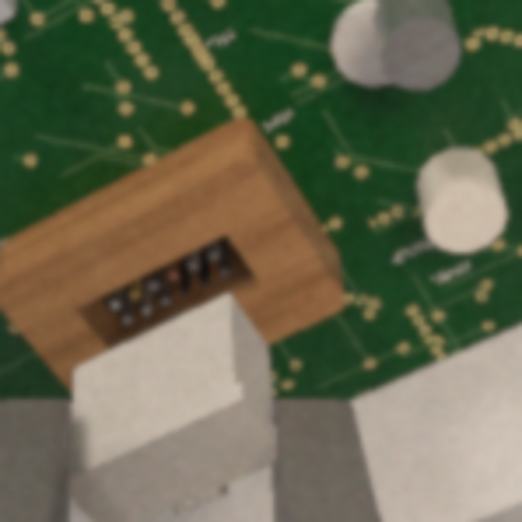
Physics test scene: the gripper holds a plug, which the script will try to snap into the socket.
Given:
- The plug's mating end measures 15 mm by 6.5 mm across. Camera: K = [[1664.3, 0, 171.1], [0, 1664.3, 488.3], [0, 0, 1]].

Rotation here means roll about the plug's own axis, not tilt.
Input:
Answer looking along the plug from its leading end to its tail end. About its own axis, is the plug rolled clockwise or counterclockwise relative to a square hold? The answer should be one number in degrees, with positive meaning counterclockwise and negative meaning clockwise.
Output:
-31
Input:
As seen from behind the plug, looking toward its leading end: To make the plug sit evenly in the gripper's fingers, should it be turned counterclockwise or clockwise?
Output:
Clockwise
